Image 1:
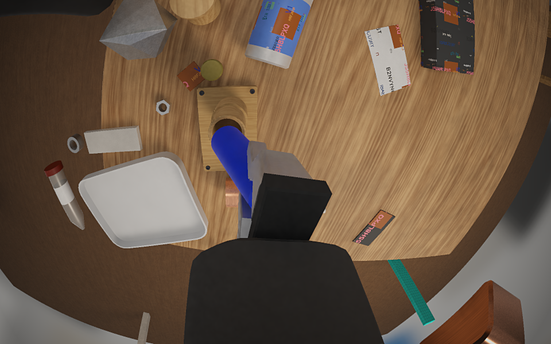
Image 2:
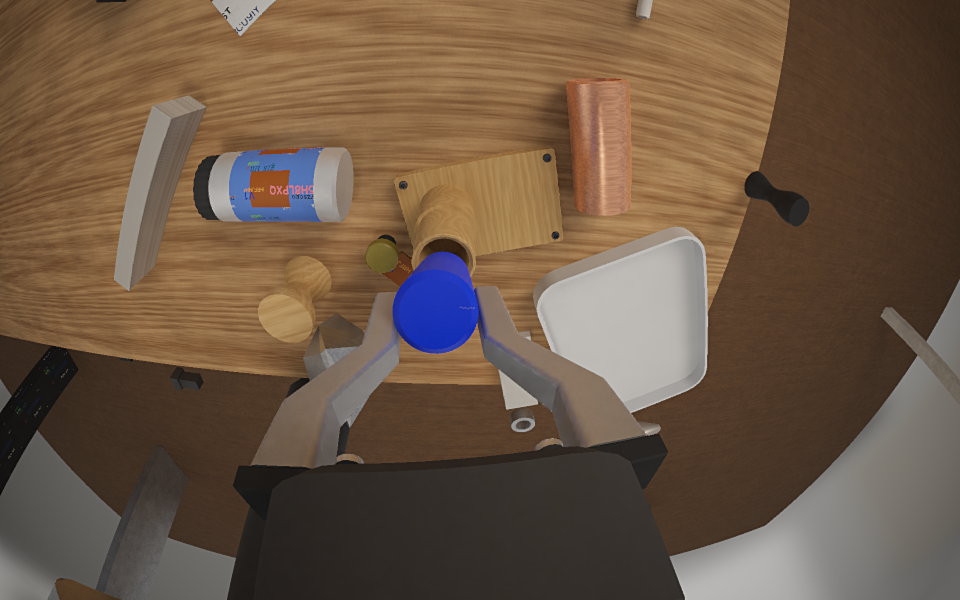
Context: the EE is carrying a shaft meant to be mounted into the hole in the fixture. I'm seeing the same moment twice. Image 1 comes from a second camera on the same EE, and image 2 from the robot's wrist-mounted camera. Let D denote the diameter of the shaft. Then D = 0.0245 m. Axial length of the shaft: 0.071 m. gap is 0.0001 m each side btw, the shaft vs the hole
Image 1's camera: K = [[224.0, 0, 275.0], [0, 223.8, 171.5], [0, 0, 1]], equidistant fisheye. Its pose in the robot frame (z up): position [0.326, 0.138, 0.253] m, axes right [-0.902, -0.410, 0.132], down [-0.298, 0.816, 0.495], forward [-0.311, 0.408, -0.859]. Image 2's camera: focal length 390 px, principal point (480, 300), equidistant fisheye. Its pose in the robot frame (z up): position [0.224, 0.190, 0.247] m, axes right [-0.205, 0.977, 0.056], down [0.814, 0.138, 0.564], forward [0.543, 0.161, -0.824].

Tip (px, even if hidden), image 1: (225, 140)
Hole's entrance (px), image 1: (227, 133)
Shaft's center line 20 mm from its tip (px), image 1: (235, 151)
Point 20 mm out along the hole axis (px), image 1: (225, 143)
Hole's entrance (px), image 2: (443, 263)
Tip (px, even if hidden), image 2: (442, 278)
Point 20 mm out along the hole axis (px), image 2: (442, 285)
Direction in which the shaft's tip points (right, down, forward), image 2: [-0.06, -0.20, 0.98]
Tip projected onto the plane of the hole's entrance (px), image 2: (443, 263)
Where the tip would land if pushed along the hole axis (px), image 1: (227, 133)

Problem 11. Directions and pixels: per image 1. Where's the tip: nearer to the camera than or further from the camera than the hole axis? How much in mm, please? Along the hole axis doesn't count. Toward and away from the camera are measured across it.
Nearer, 0.1 mm

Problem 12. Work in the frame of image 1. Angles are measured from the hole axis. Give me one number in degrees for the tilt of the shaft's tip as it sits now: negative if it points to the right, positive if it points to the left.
+23°

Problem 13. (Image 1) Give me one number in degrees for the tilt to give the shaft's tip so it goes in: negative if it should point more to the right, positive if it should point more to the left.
-23°

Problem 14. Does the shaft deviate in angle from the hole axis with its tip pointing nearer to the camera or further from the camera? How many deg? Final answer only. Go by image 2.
Further, 23 deg

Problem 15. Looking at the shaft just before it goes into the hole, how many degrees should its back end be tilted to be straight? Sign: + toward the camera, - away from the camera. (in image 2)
-23°
